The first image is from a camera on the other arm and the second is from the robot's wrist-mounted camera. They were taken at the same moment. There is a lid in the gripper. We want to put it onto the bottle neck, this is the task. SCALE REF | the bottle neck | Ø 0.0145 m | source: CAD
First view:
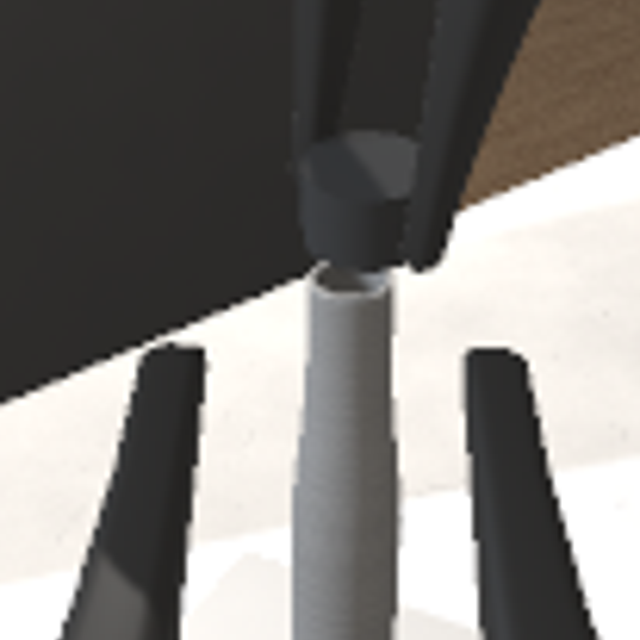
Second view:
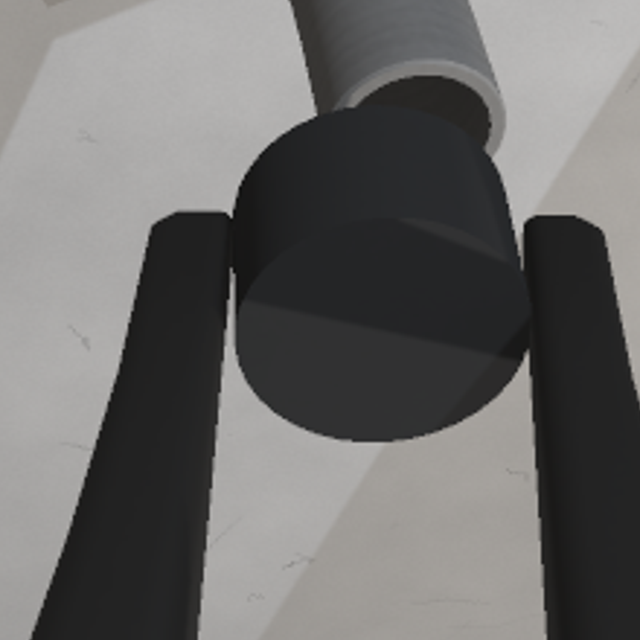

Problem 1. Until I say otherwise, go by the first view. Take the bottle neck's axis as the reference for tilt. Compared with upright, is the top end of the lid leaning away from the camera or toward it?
toward
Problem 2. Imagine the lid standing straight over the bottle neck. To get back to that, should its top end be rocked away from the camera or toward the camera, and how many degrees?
Away from the camera, 8 degrees.
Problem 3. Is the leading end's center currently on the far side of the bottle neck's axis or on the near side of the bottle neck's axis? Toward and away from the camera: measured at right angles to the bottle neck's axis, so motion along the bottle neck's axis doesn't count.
Near side
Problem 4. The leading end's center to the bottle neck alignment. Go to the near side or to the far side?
Far side
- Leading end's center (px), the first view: (366, 235)
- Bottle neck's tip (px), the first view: (350, 277)
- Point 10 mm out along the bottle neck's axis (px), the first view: (352, 223)
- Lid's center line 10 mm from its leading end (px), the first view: (367, 182)
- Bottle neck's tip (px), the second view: (416, 134)
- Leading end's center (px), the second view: (370, 216)
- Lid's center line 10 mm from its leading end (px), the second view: (381, 305)
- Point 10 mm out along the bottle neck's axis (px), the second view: (441, 221)
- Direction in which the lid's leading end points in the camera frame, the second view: [-0.11, -0.59, 0.80]
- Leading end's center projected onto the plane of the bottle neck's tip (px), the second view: (348, 124)
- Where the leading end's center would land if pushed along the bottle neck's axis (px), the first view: (365, 293)
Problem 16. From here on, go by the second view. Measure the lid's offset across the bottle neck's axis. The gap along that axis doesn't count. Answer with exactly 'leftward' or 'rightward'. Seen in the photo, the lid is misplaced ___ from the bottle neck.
leftward
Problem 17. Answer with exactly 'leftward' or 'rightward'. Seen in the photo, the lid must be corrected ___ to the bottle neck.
rightward
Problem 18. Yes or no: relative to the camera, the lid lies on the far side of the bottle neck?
No
